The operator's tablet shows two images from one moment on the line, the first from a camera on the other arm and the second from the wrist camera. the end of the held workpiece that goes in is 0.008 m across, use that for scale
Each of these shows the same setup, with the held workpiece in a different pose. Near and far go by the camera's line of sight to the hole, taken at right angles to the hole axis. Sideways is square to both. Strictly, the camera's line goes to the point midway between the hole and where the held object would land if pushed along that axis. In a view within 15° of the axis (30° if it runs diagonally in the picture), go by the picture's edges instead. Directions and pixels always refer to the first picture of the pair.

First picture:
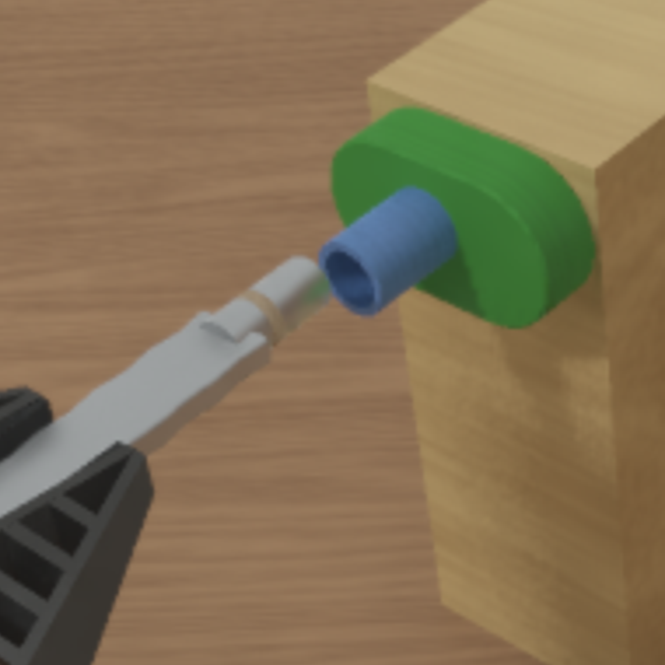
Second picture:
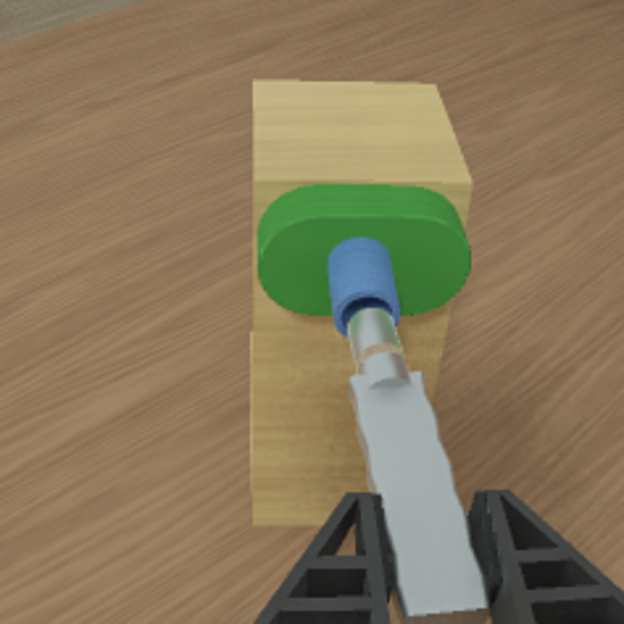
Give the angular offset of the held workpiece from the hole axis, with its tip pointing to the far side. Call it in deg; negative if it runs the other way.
+5
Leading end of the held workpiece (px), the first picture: (309, 281)
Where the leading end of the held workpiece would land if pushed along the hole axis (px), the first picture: (343, 256)

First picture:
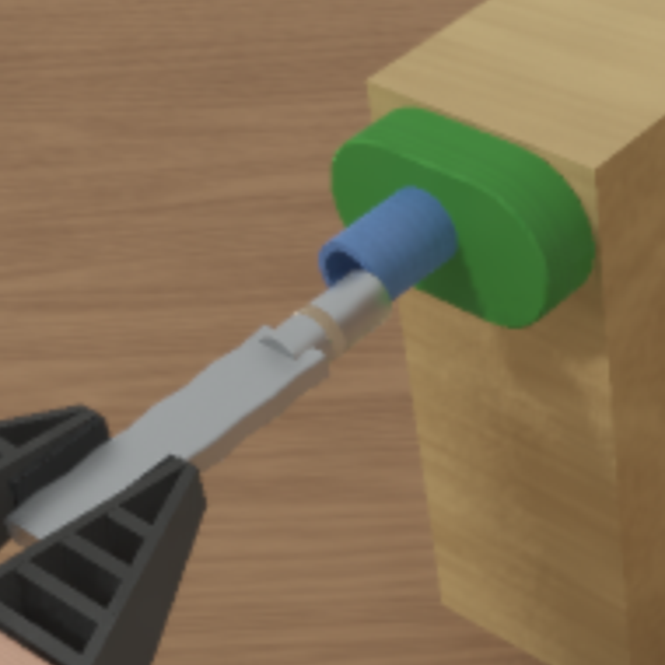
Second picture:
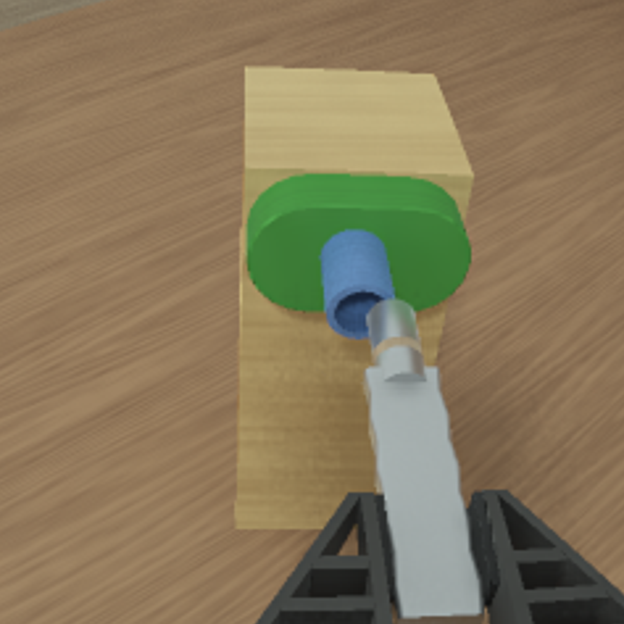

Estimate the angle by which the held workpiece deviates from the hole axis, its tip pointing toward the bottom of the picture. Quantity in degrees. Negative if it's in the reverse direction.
0

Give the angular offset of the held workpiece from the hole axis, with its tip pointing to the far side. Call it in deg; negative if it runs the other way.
0
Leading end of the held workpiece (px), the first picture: (371, 294)
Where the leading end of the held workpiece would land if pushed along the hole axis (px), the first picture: (375, 291)

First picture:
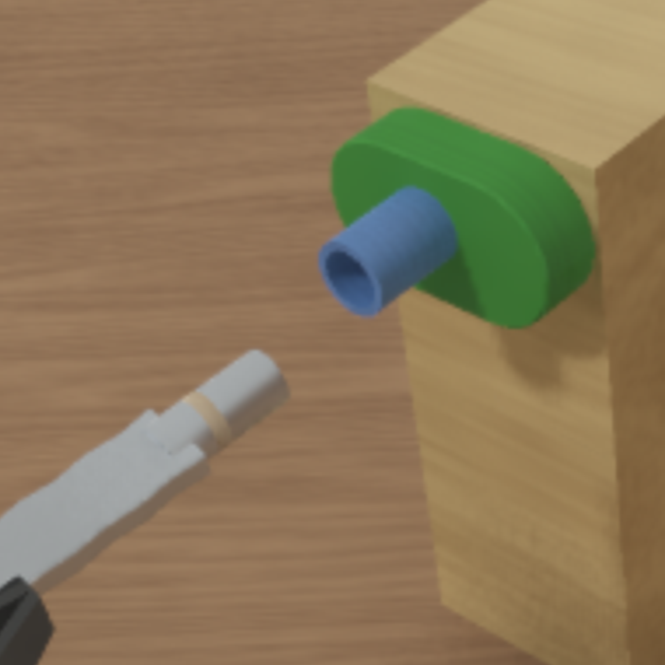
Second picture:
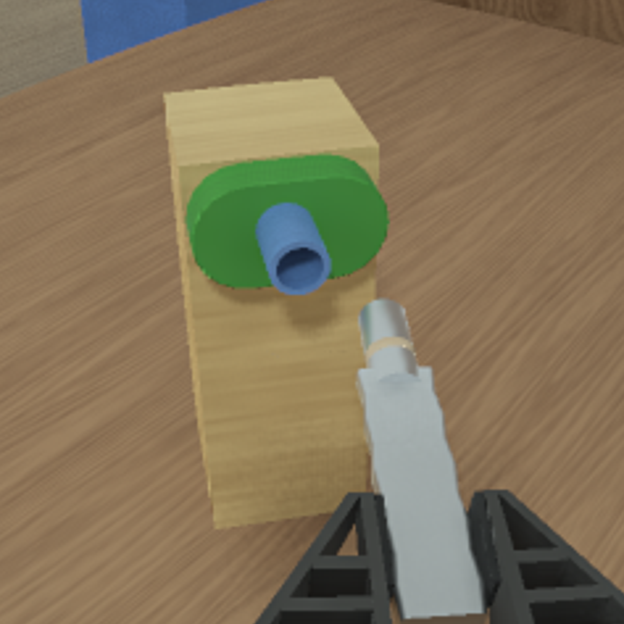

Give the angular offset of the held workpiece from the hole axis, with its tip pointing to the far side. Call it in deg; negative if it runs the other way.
-9
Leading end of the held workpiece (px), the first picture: (270, 375)
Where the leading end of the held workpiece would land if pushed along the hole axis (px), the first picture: (396, 280)

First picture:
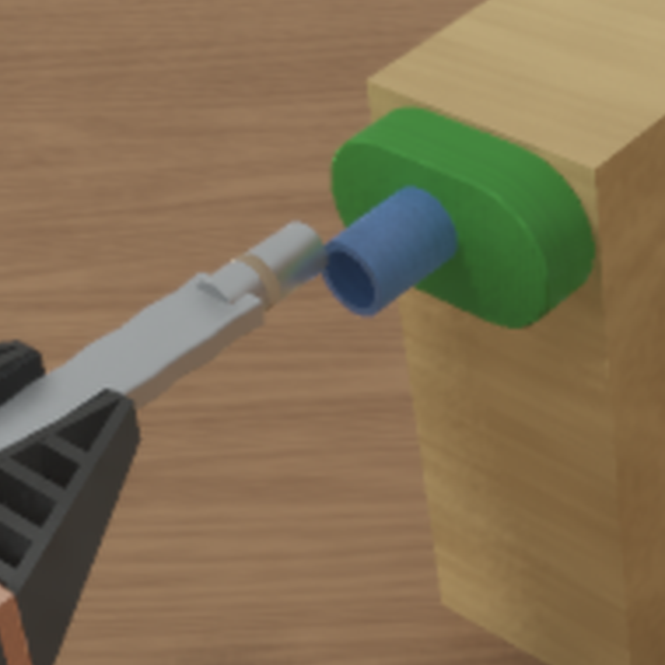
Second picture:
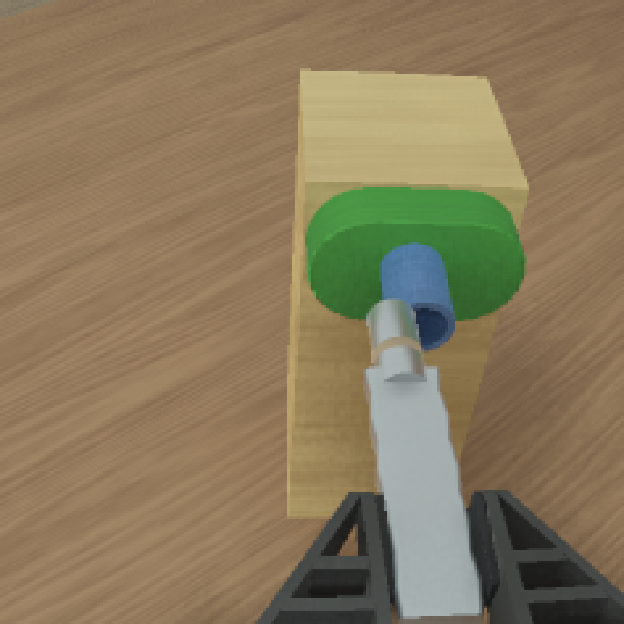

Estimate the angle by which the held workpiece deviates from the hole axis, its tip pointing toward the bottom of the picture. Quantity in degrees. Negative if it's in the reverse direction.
+1

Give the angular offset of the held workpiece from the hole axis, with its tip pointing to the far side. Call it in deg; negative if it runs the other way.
+3
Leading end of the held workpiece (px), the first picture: (307, 247)
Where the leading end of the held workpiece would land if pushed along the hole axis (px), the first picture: (314, 242)

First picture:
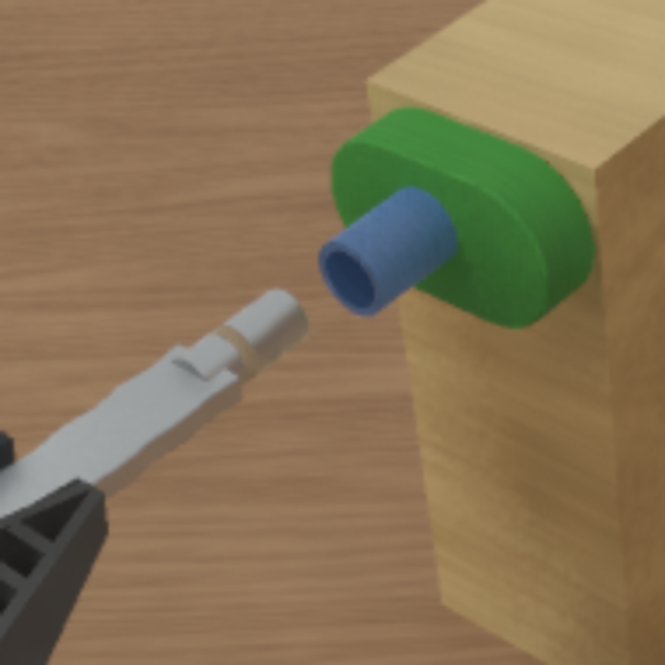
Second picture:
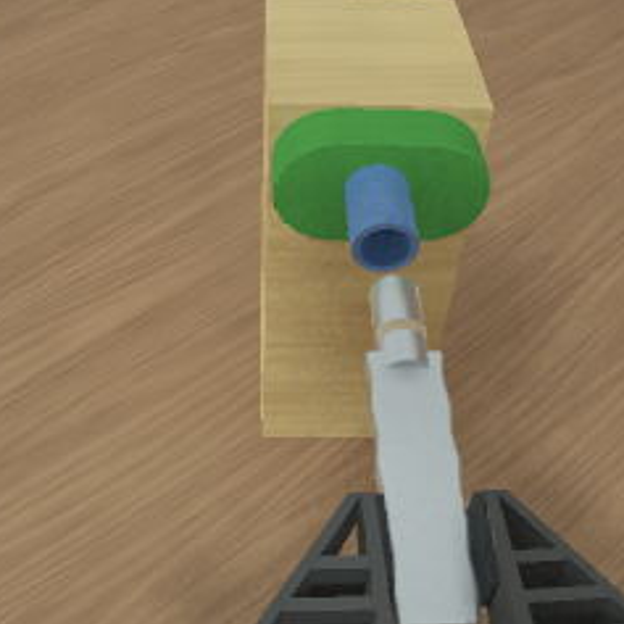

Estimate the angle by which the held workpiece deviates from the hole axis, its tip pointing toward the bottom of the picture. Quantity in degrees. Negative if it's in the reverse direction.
0

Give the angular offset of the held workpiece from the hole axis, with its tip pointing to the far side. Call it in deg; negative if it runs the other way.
0
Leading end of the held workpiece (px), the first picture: (288, 314)
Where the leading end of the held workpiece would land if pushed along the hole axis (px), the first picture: (348, 270)
